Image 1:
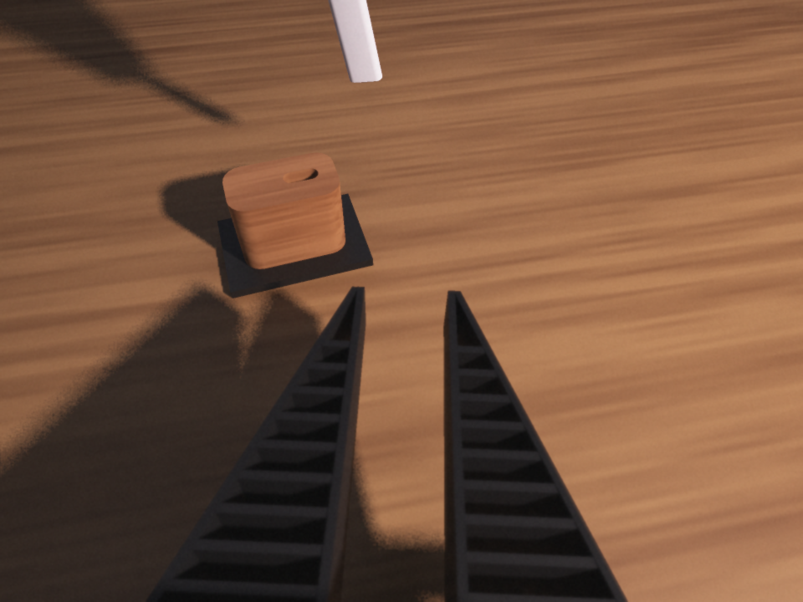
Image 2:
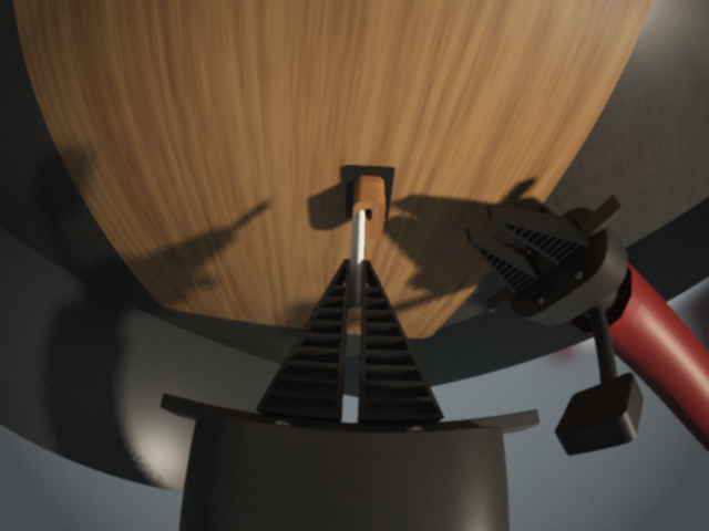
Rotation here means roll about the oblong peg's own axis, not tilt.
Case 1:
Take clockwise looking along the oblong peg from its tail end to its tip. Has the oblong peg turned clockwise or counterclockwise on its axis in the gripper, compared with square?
clockwise

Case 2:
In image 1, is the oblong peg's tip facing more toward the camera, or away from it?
away

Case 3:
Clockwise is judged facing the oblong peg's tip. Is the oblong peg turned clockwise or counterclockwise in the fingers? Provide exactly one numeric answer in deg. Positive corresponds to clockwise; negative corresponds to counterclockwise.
-24
